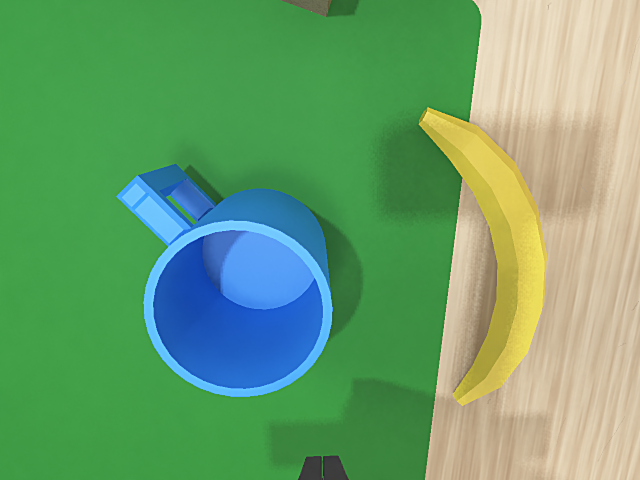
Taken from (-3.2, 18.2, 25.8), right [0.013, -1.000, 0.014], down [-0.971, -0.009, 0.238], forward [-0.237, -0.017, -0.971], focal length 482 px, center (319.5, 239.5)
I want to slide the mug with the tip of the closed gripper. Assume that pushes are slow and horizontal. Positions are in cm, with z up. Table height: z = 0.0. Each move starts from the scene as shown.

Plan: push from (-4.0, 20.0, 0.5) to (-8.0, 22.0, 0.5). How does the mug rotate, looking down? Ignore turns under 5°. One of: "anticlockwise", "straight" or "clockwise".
anticlockwise

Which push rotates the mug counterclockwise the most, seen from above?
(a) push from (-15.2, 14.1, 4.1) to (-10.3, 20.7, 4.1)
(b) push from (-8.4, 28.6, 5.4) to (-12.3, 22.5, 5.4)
(b)
